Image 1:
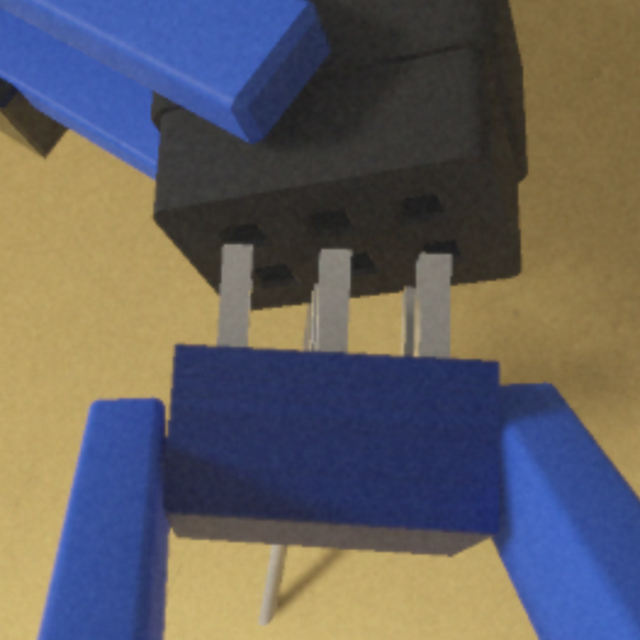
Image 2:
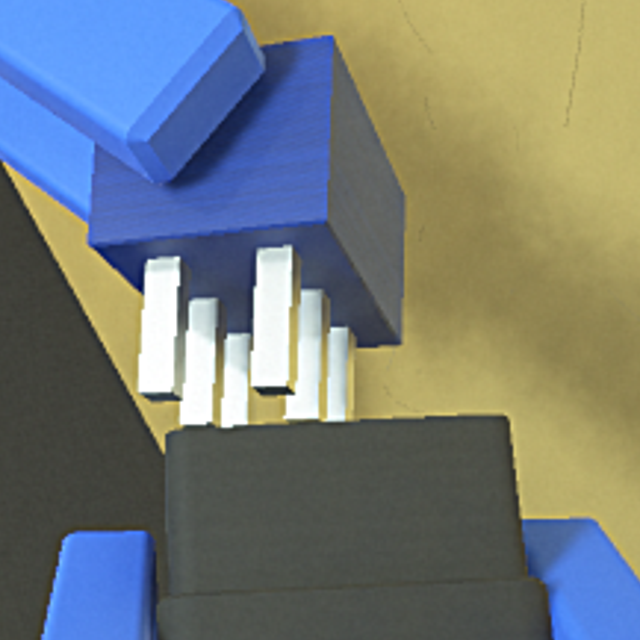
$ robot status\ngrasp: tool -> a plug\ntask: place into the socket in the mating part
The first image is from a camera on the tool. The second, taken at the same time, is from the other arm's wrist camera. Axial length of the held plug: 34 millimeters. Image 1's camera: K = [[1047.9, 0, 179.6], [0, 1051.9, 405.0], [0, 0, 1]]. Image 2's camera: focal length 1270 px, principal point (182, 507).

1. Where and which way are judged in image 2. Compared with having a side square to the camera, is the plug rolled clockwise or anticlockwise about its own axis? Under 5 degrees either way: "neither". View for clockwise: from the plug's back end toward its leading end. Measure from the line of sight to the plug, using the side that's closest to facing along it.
Clockwise
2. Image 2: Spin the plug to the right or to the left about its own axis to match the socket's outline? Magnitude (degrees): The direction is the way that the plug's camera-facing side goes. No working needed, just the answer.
21 degrees right
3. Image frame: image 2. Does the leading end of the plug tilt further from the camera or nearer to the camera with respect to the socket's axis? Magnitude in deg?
2 degrees further
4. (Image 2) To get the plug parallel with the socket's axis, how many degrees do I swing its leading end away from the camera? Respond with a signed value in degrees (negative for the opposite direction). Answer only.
-2
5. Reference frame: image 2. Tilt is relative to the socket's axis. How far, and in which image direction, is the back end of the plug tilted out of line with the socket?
6° to the right
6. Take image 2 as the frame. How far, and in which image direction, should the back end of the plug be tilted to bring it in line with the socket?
6° to the left
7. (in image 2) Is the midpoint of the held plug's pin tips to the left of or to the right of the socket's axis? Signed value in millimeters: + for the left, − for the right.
6.1
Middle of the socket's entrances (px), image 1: (341, 245)
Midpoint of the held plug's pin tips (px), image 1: (331, 272)
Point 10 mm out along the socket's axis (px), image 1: (340, 312)
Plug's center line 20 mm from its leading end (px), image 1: (324, 423)
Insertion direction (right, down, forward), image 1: [0.07, -0.94, 0.34]
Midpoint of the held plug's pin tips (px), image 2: (252, 424)
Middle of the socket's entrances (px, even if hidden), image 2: (313, 484)
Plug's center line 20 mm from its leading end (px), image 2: (260, 252)
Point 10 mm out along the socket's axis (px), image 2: (306, 396)
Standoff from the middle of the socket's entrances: 7.2 mm
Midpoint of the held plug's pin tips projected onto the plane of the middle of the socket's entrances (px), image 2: (257, 488)
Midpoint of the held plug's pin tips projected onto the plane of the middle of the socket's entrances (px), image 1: (332, 223)
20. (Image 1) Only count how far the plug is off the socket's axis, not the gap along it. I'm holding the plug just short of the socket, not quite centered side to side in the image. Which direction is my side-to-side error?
Leftward.
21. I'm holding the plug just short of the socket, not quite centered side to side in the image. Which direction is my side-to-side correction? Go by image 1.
Rightward.
